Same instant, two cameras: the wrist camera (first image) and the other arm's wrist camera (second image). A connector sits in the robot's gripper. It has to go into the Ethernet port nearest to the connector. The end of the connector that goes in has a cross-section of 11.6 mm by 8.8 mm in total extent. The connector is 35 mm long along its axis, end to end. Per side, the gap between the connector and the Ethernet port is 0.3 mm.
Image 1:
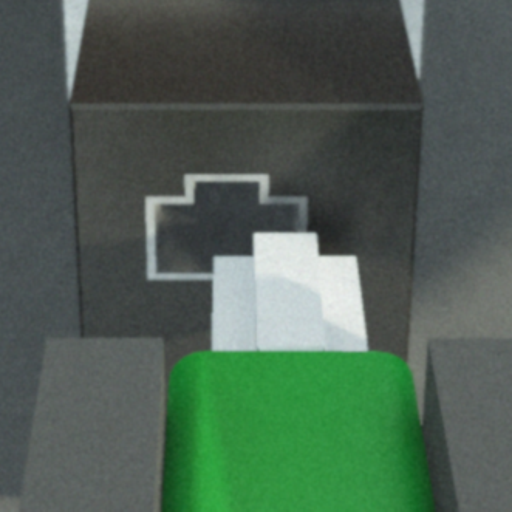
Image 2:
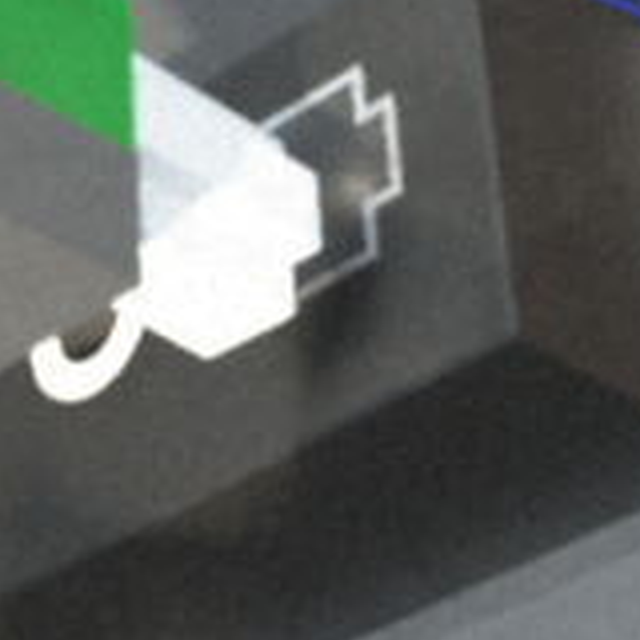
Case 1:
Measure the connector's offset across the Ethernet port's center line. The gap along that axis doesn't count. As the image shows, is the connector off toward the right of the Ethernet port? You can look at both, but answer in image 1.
Yes
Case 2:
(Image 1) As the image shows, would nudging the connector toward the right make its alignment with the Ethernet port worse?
Yes
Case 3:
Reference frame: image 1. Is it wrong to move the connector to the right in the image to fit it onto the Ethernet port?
Yes
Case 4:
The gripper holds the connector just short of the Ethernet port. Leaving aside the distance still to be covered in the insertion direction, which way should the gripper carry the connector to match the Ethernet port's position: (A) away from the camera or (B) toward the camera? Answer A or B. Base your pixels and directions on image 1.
B
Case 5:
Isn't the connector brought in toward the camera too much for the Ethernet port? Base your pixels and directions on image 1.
No
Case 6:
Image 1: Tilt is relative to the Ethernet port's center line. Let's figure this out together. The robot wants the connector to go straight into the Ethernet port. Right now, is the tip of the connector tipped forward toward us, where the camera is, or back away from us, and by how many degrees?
Back away from us, 3 degrees.
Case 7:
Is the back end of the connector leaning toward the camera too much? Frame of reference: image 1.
Yes
